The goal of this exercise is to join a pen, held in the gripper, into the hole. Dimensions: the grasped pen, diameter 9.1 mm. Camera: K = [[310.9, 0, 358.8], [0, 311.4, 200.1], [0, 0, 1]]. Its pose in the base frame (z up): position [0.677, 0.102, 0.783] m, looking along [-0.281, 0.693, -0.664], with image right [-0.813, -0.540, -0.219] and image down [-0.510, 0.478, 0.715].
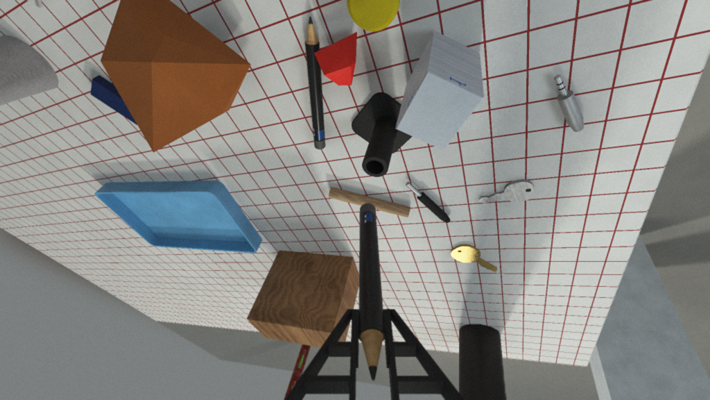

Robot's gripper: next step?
Swing the pen's back end 9° left and 19° farther from the camera, pivoting on its leading end. Shift the pen 2.6 mm left and 1.2 mm closer to the camera. Then slide it straight in.
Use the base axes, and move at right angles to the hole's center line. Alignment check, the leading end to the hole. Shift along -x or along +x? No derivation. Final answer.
+x
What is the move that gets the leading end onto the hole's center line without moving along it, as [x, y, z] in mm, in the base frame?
[2.8, 0.0, 0.0]
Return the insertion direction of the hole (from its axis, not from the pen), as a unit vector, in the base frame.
[0.00, 0.00, -1.00]
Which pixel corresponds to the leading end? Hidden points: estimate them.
(367, 209)
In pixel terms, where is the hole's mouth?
(374, 167)
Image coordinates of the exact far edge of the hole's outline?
(373, 173)
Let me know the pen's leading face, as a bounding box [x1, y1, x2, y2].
[361, 203, 373, 214]
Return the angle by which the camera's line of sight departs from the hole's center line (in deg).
42°
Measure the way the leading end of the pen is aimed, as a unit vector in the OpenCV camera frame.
[0.01, -0.51, 0.86]
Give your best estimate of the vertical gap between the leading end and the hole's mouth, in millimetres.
34.2 mm
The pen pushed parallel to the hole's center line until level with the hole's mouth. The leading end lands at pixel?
(378, 169)
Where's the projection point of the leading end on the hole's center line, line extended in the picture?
(363, 206)
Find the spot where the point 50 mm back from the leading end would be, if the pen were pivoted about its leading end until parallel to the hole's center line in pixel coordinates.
(345, 289)
